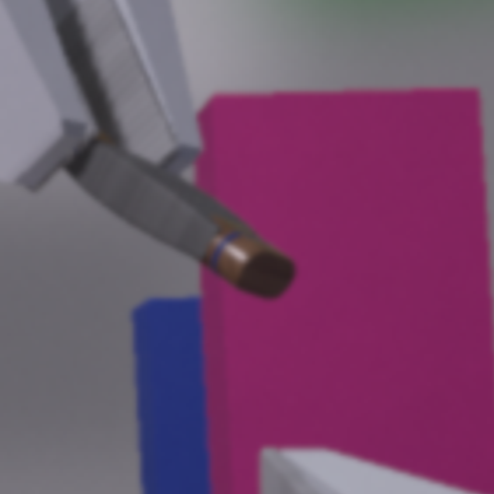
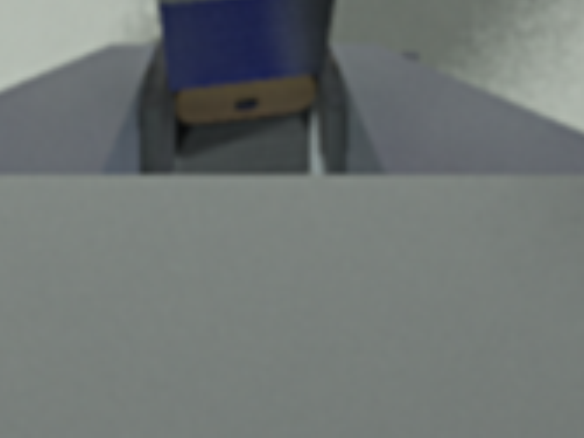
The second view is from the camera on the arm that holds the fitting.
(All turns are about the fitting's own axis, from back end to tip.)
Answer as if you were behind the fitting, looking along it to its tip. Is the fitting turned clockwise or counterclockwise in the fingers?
counterclockwise
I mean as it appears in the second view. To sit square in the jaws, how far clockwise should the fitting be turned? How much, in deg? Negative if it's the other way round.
+7.1
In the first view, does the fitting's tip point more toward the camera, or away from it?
toward
